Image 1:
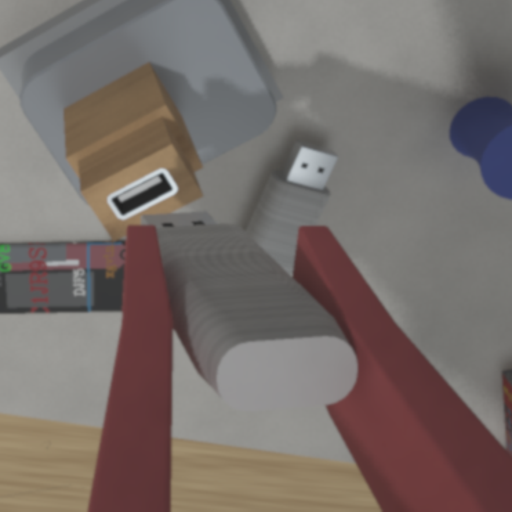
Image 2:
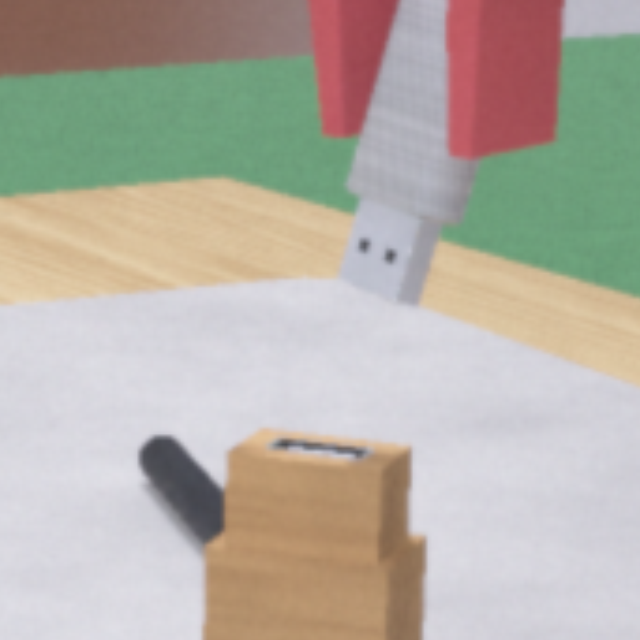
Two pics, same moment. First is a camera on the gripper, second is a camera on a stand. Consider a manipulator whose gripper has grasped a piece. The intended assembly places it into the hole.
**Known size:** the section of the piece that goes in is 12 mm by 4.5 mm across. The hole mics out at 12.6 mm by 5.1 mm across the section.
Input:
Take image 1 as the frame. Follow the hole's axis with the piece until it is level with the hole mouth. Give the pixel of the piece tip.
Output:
(156, 164)

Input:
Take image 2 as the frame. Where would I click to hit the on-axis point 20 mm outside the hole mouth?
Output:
(324, 304)

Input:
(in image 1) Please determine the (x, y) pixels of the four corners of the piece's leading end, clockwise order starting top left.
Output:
(140, 214), (206, 210), (207, 235), (140, 239)

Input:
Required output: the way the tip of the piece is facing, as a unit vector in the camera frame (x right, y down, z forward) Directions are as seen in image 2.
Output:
[-0.26, 0.95, 0.15]

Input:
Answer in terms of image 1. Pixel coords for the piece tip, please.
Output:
(173, 225)

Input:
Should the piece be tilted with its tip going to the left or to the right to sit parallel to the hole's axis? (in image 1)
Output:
right

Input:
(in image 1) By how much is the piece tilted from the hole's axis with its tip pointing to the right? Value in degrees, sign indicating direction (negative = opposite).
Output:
-9

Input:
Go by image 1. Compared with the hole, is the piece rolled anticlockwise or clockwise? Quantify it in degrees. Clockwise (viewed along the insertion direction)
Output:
30° clockwise

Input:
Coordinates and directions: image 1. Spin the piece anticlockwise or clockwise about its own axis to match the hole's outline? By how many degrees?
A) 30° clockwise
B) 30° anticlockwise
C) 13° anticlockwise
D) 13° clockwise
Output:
B

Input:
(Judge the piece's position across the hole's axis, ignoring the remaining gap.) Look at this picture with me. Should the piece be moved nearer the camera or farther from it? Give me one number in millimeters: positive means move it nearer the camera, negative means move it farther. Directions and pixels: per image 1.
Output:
-6 mm

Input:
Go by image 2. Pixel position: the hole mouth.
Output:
(319, 448)

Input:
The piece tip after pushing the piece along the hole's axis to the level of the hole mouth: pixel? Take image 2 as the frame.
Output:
(371, 445)

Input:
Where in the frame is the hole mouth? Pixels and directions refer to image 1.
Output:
(142, 194)

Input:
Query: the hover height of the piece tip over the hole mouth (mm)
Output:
21

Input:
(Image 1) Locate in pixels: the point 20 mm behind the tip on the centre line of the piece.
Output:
(210, 272)

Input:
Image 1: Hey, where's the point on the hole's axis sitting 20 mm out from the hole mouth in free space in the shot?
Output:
(156, 254)

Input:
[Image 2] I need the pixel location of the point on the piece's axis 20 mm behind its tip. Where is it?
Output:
(419, 150)

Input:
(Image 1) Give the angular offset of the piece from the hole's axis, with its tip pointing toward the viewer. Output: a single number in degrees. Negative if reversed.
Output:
-12

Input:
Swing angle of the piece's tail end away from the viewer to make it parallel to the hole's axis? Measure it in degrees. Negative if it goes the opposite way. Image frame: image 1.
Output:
+12

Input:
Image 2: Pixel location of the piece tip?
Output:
(377, 293)

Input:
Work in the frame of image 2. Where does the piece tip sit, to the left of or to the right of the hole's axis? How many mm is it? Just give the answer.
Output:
7 mm right

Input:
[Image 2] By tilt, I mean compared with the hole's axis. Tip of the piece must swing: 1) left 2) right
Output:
2

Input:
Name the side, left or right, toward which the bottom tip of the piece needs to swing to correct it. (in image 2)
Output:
right
